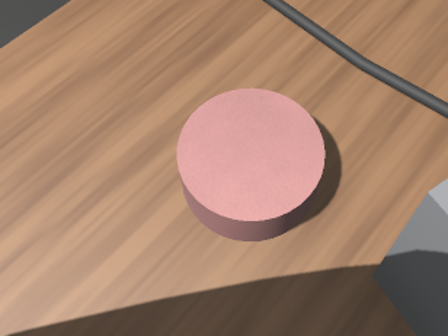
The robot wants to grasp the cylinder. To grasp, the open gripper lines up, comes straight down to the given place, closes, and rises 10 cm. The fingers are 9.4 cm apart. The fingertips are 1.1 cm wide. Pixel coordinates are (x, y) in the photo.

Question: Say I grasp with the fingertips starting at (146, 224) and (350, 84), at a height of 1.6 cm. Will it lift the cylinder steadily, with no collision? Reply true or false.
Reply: true
